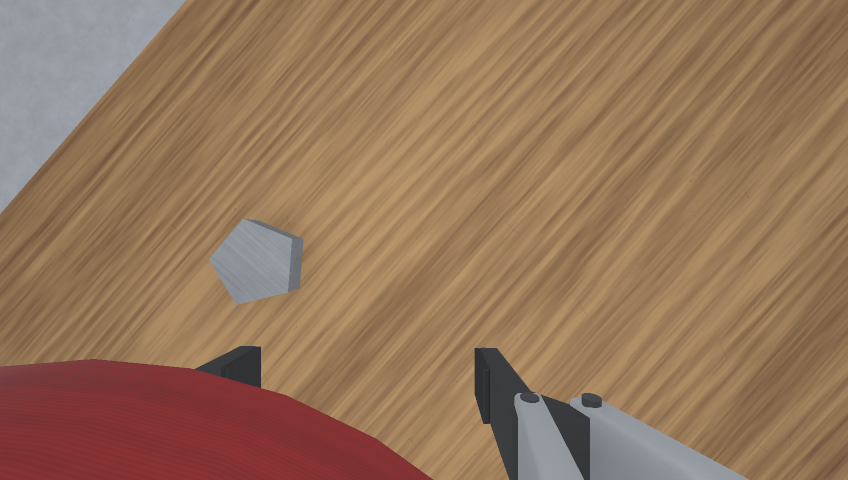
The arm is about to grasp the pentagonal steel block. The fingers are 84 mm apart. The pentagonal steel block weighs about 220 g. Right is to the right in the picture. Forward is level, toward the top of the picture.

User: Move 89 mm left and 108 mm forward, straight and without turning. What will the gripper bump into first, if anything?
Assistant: Nothing

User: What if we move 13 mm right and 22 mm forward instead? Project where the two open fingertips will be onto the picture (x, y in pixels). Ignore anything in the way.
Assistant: (293, 314) and (506, 315)

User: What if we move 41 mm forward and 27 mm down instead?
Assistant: (290, 261) and (466, 261)

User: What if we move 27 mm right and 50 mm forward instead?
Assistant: (330, 241) and (543, 242)

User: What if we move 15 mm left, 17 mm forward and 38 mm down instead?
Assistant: (271, 307) and (435, 307)

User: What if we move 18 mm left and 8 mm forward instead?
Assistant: (217, 347) and (429, 348)

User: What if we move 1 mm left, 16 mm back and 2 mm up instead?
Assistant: (257, 411) and (472, 413)

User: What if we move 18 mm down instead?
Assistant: (282, 353) and (468, 354)
